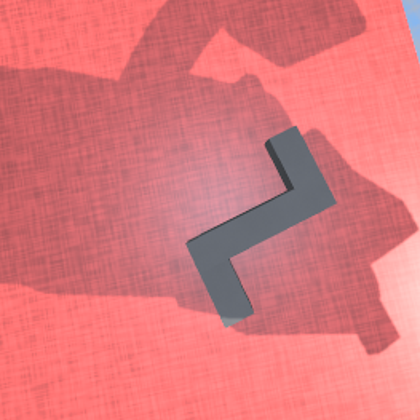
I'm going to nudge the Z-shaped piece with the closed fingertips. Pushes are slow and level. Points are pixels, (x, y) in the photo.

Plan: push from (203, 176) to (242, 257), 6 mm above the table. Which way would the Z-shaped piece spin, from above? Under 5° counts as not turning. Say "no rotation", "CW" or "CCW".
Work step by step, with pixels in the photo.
In the photo, it goes mostly down.
The center of mass is at (259, 222).
The push's line passes left of the center of mass.
Pushing down, left of the center of mass, turns it counterclockwise.
Answer: CCW
